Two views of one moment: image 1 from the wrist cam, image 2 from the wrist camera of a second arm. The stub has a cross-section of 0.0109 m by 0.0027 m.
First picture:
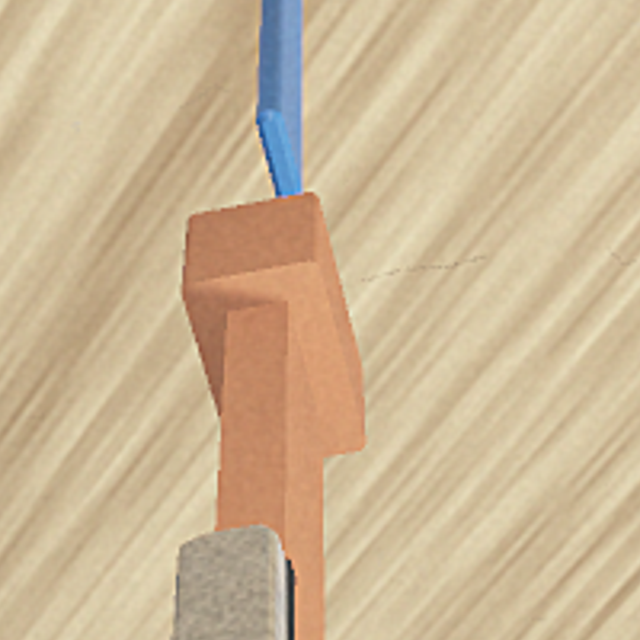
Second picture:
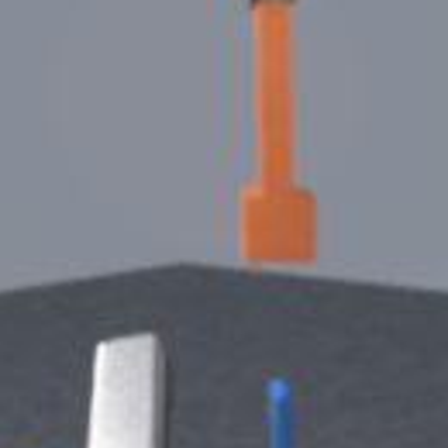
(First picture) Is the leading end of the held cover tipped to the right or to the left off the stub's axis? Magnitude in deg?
0°
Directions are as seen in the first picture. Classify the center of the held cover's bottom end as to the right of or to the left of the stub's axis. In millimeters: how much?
0 mm
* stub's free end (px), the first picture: (279,161)
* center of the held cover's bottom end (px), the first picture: (277,294)
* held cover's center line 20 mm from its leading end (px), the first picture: (274,441)
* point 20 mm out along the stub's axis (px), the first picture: (277,278)
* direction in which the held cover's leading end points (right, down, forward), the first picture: [-0.02, -0.49, 0.87]
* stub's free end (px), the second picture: (280,386)
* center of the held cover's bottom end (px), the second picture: (277,254)
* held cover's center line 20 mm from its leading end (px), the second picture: (274,138)
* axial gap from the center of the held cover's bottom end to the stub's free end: 23 mm
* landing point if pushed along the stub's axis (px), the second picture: (280,386)
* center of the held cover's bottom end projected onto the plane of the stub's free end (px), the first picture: (279,161)
